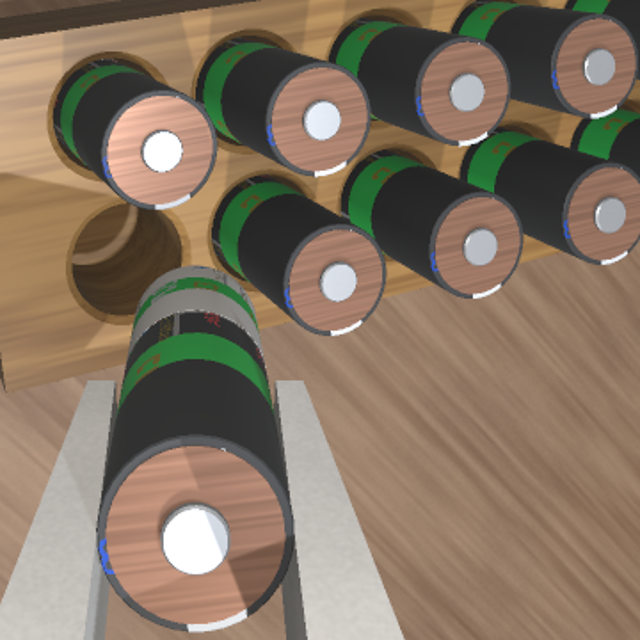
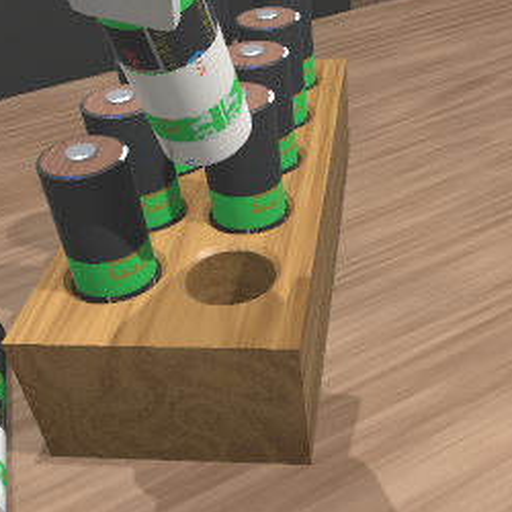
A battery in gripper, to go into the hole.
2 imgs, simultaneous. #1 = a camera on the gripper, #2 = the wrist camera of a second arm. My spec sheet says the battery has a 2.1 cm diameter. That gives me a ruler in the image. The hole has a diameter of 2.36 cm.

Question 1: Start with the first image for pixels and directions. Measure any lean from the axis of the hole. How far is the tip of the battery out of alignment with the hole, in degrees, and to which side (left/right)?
19 degrees, right
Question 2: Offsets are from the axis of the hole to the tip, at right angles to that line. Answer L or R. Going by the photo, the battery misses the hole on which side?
R
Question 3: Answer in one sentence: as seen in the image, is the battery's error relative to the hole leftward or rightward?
Its error is rightward.
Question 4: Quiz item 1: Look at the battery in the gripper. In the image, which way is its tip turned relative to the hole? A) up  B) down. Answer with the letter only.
B
